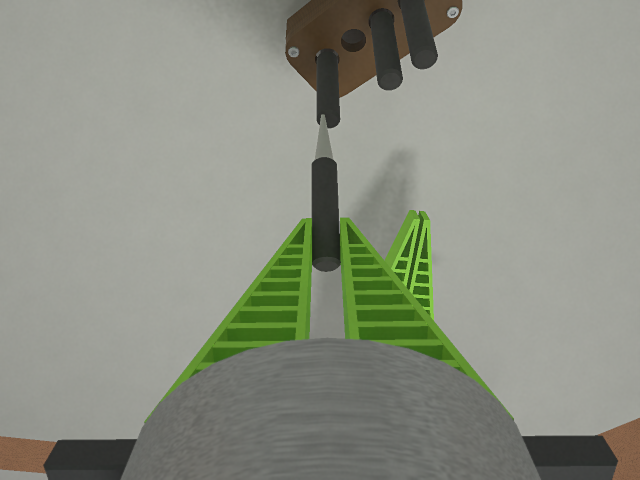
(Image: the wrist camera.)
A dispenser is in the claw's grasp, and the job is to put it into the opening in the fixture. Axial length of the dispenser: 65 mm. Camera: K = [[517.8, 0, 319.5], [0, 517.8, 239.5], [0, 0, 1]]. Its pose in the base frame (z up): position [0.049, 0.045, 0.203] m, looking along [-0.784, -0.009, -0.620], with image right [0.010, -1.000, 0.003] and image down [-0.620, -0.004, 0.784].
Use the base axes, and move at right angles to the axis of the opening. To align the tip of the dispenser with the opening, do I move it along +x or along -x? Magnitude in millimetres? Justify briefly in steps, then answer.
Move right ≈ 13.4 mm, along [0.08, -1.00, 0.00]
Move farther from the camera ≈ -5.1 mm, along [-1.00, -0.08, 0.00]
x: 13.4 × 0.08 + -5.1 × -1.0 = 6.2 mm
Answer: +x, 6.2 mm
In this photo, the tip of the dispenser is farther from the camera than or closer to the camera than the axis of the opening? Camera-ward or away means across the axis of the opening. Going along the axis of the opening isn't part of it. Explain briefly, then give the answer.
Leading end at (323, 115), opening at (353, 40)
Gap along the axis ≈ 41.9 mm
Pushed straight in, it lands at (322, 53)
Its miss has a component of 10.9 px farther from the camera
Scale that way ≈ 2.15 px/mm
Offset = 10.9 / 2.15 = 5.1 mm
Answer: Farther
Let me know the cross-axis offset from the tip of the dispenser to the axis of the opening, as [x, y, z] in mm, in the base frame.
[6.1, -13.0, 0.0]
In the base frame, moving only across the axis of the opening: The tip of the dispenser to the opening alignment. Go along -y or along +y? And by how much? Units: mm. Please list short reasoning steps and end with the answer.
Move right ≈ 13.4 mm, along [0.08, -1.00, 0.00]
Move farther from the camera ≈ -5.1 mm, along [-1.00, -0.08, 0.00]
y: 13.4 × -1.0 + -5.1 × -0.08 = -13.0 mm
Answer: -y, 13.0 mm
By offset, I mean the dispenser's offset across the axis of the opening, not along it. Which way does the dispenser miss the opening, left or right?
left
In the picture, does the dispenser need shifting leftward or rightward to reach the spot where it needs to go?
It needs shifting rightward.
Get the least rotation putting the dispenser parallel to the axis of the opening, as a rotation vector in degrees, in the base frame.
[-1, 7, 0]
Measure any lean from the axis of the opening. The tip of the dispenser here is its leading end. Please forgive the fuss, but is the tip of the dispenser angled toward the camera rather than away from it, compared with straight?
Yes
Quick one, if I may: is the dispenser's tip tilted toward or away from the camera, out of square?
Toward
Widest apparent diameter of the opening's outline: 25 px
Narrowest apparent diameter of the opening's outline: 23 px
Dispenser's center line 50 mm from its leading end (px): (325, 227)
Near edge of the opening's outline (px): (353, 28)
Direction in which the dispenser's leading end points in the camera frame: [-0.01, -0.86, 0.51]
